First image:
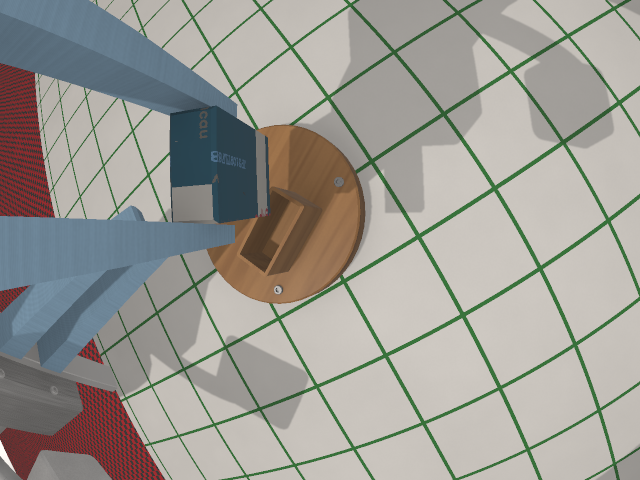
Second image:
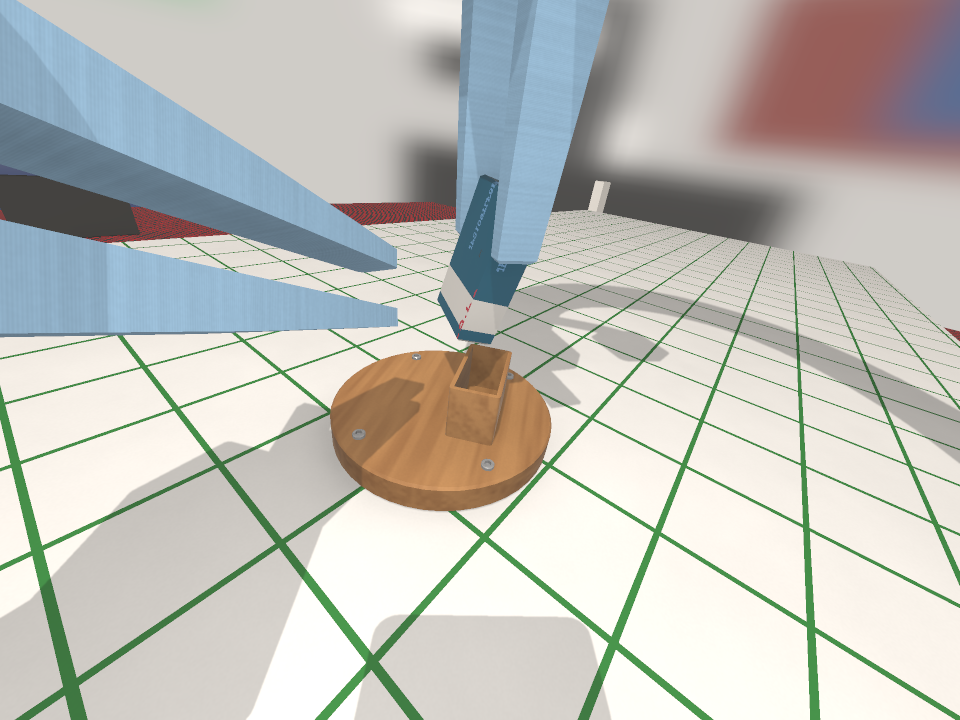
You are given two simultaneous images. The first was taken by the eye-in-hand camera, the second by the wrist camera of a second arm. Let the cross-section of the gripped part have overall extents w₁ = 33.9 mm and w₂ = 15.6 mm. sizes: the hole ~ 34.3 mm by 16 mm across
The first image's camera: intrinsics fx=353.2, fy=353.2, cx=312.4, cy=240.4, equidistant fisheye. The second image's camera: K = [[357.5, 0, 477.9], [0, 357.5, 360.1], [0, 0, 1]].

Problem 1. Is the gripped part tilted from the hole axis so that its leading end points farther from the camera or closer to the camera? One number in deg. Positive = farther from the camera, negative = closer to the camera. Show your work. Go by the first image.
If it were straight, the gripped part would be seen about 33° from end-on
It's seen about 18° from end-on
Its back end leans 33 - 18 = 15° closer to the camera, so its leading end points farther from the camera
So: 15
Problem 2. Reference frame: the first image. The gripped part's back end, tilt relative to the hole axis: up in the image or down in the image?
Down
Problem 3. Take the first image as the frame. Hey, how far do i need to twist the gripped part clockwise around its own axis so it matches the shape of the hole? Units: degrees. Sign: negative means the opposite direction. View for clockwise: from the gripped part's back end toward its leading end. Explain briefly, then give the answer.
Across its leading end, its midline runs from (251, 142) to (254, 213)
Matched to the hole, that would run from (270, 145) to (236, 208)
So it's rolled about 32° counterclockwise
So: 32
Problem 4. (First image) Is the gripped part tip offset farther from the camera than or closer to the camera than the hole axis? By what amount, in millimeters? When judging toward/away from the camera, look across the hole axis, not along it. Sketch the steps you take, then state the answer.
The first image: leading end at (252, 177), hole at (268, 231)
The second image: leading end at (461, 322), hole at (483, 367)
Let g be the gap along the axis, d the offset away from the first image's camera, and s the offset downward in the first image
s ≈ -22.9 mm
In the first image it looks 7.6 mm out along the axis: 0.49 g + 0.86 d + 0.13 s = 7.6
In the second image it looks 18.3 mm out along the axis: 0.86 g - 0.14 d - 0.5 s = 18.3
Solving: g = 9.1 mm, d = 7.1 mm
So: Farther, 7.1 mm
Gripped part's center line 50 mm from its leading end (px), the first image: (202, 167)
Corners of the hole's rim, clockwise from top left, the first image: (272, 190), (300, 207), (264, 272), (239, 254)
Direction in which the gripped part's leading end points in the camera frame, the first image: [0.15, -0.11, 0.98]
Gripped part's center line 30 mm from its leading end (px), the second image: (486, 260)
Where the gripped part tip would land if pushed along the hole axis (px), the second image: (459, 341)
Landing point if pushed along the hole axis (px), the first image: (263, 180)
